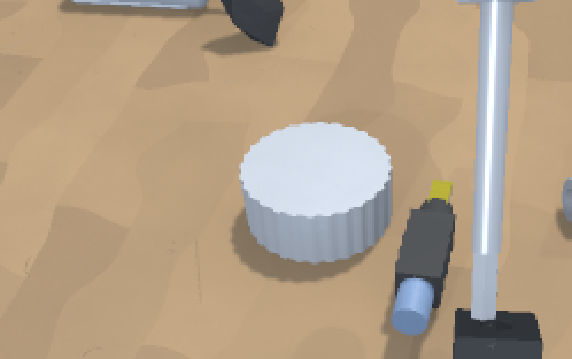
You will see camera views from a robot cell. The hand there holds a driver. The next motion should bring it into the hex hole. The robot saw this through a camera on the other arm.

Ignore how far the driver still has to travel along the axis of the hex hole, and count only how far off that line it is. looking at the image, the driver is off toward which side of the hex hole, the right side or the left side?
the left side
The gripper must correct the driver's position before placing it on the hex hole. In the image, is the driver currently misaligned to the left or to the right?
To the left
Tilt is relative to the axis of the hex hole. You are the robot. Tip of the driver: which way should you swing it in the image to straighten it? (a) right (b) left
b
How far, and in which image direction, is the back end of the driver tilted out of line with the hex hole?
2.3° to the left
